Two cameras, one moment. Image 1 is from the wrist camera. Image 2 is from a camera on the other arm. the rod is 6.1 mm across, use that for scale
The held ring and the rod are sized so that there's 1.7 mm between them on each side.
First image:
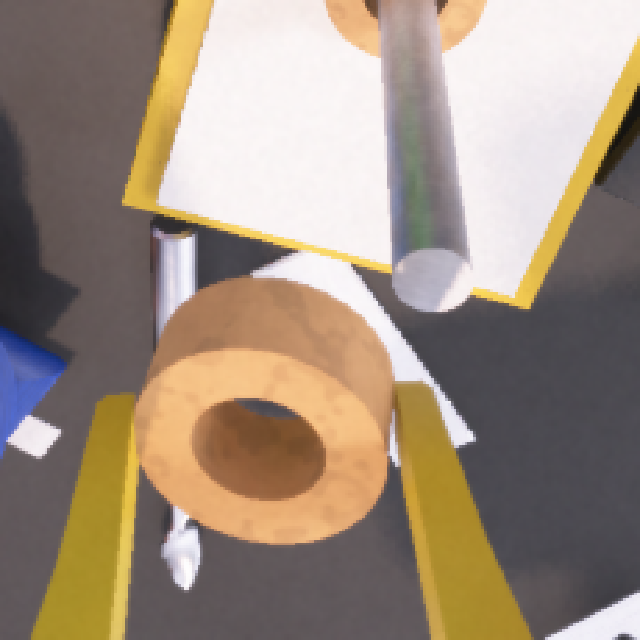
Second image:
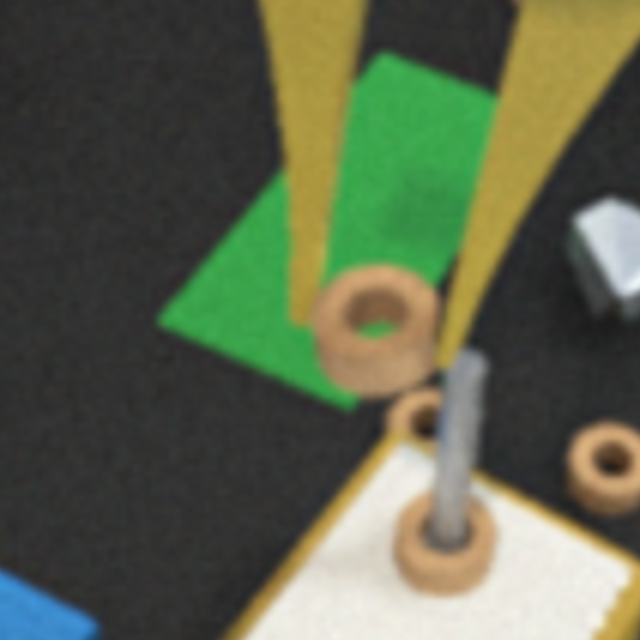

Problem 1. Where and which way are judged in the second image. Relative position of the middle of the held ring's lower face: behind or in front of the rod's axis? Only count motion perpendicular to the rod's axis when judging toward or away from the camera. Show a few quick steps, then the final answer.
The second image: leading end at (379, 348), rod at (464, 365)
The first image: leading end at (275, 370), rod at (433, 280)
Let g be the gap along the axis, d the offset away from the second image's camera, and s the offset to the right in the second image
s ≈ -12.4 mm
In the second image it looks 1.1 mm out along the axis: 0.61 g + 0.79 d + 0.04 s = 1.1
In the first image it looks 5.7 mm out along the axis: 0.65 g - 0.76 d - 0.08 s = 5.7
Solving: g = 5.0 mm, d = -1.9 mm
Answer: In front
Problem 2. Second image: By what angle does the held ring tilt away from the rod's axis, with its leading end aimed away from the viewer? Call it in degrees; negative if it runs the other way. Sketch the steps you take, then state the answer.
Leading end at (379, 348)
10 mm back along its center line: (373, 300)
If it were straight, that would be at (380, 303)
The difference has a component of 2.8 px away from the viewer
At about 5.64 px/mm, that's 2.8 / 5.64 = 0.5 mm
Its back end leans asin(0.5 / 10) = 3° that way, so its leading end points toward the viewer
Answer: -3
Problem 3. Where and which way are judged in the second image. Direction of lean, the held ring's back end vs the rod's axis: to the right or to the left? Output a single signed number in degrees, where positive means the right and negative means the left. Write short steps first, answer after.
Leading end at (379, 348)
10 mm back along its center line: (373, 300)
If it were straight, that would be at (380, 303)
The difference has a component of 7.3 px to the left
At about 7.33 px/mm, that's 7.3 / 7.33 = 1.0 mm
Its back end leans asin(1.0 / 10) = 6° that way, so its leading end points to the right
Answer: -6
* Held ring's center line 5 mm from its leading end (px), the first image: (264, 420)
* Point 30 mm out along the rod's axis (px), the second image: (479, 225)
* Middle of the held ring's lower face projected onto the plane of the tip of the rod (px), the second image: (378, 370)
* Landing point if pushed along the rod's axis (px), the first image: (278, 322)
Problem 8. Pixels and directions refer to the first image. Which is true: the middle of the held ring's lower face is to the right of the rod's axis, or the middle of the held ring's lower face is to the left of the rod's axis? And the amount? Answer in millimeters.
Left, 11.8 mm
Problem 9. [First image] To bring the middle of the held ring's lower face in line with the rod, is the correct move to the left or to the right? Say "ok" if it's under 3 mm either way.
Right
